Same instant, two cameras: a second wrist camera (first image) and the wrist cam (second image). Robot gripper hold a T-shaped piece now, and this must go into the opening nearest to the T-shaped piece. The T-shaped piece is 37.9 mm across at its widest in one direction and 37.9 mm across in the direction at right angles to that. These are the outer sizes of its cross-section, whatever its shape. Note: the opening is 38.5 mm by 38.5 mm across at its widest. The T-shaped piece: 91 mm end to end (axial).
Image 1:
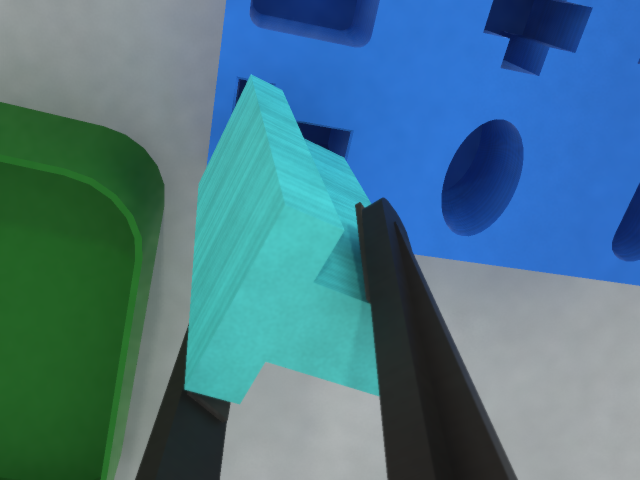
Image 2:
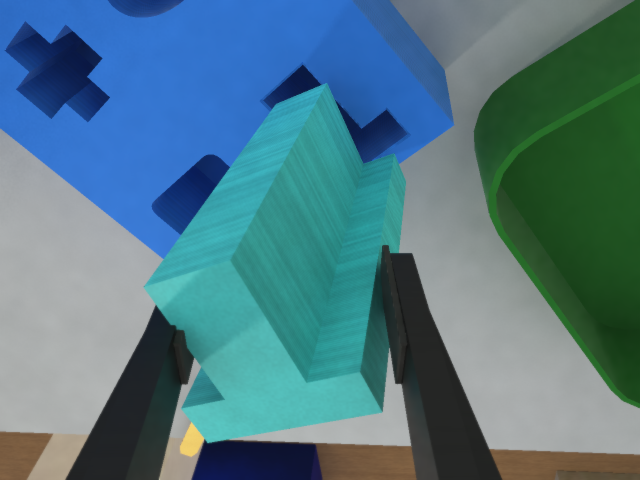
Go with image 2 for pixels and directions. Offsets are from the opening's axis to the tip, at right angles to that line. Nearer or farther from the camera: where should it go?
nearer
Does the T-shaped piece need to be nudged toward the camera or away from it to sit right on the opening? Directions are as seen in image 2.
Toward it
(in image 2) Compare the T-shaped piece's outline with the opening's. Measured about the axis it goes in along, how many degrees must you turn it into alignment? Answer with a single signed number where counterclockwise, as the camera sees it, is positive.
+17 degrees
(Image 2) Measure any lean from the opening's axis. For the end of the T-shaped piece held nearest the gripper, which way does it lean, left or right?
left
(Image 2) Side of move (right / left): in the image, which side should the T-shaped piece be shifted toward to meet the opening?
Left
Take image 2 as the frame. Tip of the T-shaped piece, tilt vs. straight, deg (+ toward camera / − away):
-3°
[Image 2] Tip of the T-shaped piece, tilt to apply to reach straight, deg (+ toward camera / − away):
3°
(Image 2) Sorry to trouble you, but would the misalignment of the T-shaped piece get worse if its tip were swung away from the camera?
Yes
